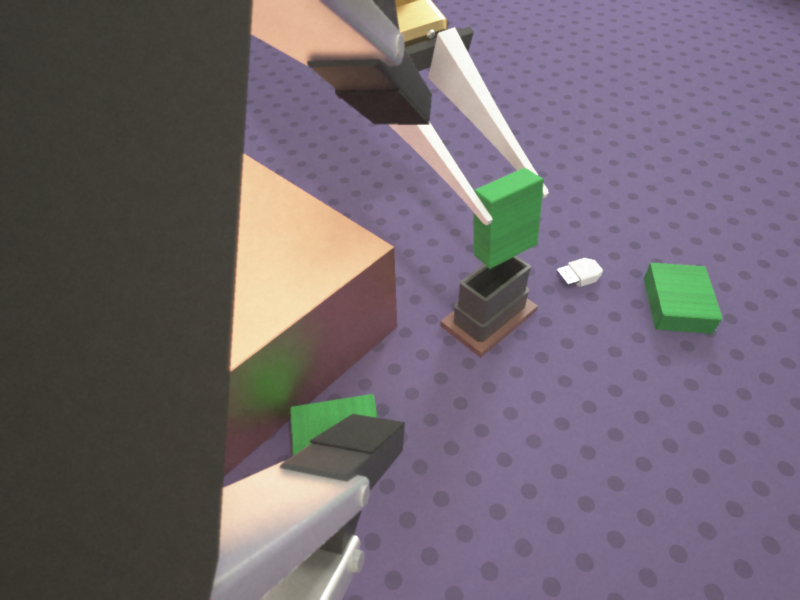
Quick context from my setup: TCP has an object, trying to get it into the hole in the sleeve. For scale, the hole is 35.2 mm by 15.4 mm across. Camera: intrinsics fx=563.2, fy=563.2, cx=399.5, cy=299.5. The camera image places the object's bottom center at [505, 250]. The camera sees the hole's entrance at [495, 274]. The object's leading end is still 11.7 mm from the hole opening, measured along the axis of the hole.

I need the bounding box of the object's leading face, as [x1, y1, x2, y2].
[475, 233, 535, 268]
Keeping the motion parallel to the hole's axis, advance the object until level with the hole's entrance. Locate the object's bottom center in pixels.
[503, 264]
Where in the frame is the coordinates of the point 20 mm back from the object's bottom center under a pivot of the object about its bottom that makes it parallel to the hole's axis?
[510, 224]
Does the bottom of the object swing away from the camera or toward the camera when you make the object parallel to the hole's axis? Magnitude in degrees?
3 deg away
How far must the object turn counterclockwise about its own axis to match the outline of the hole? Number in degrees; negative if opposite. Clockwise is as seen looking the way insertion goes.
11
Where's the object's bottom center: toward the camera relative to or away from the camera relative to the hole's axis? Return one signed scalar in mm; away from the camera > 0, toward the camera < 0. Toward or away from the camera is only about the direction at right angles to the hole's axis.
8.6
